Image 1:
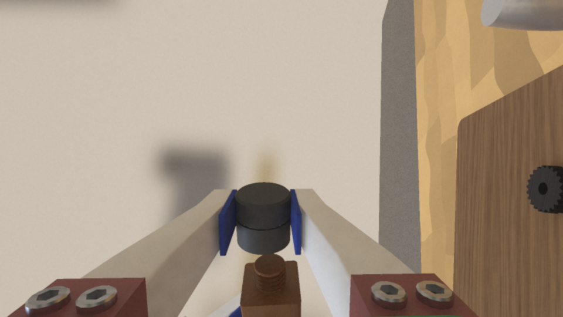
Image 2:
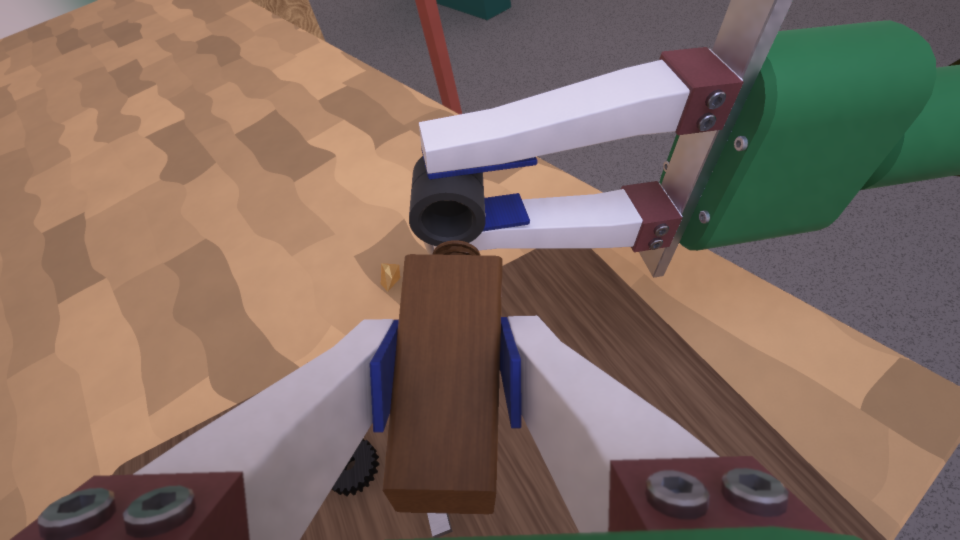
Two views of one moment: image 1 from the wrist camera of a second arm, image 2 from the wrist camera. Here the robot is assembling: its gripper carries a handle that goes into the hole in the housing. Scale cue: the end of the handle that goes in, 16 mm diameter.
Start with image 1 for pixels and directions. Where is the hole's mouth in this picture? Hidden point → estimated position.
(263,237)

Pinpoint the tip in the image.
(269,263)

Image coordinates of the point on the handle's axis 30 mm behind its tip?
(272,309)

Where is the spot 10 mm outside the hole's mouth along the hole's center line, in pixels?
(264,255)

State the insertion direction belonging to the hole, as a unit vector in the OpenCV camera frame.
[0.00, -0.95, -0.32]

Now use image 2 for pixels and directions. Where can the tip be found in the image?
(456,254)

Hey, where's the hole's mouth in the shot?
(447,221)

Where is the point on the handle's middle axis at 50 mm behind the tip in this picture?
(447,405)

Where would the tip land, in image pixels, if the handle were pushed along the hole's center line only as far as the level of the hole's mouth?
(456,227)

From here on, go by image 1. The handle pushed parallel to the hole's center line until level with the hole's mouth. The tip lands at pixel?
(269,241)

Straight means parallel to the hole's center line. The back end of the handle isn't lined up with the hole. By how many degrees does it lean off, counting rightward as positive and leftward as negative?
+3°

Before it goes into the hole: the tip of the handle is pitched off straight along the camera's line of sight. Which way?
Toward the lens

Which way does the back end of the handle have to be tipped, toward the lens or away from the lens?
Toward the lens

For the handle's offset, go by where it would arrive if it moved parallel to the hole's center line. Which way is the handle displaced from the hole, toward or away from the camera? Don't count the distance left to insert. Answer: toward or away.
toward

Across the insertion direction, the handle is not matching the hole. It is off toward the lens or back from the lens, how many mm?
Toward the lens, 3 mm.

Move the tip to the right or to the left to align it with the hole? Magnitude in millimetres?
Left, 3 mm

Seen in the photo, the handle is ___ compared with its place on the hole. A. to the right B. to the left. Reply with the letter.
A

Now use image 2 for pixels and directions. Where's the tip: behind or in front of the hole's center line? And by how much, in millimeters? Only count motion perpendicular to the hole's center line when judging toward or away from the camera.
Behind, 3 mm
